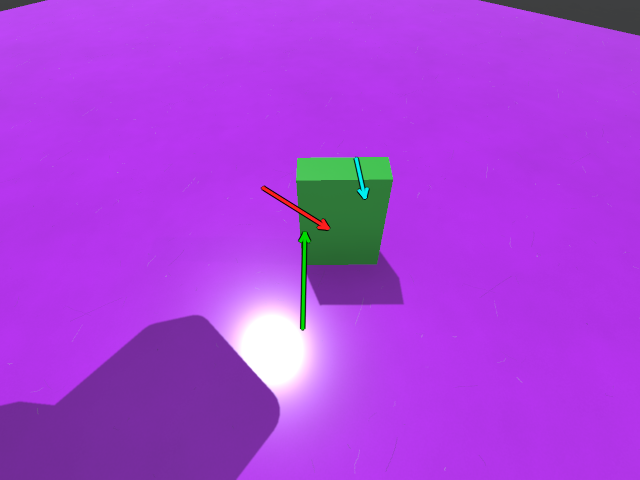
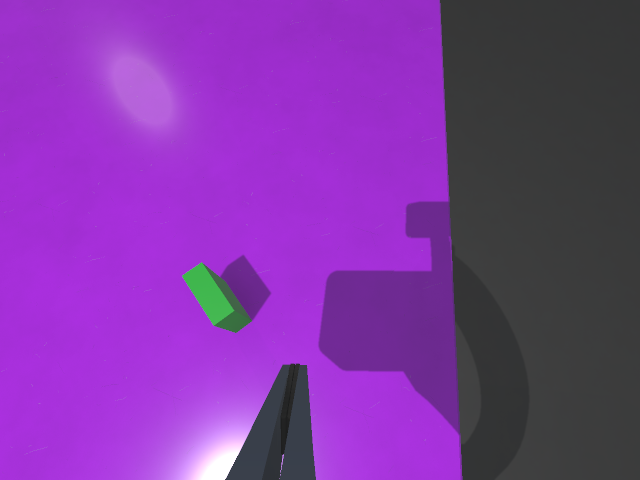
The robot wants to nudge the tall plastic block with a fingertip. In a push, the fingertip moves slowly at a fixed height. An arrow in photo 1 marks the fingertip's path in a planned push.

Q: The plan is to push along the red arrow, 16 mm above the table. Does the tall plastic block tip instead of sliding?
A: No.
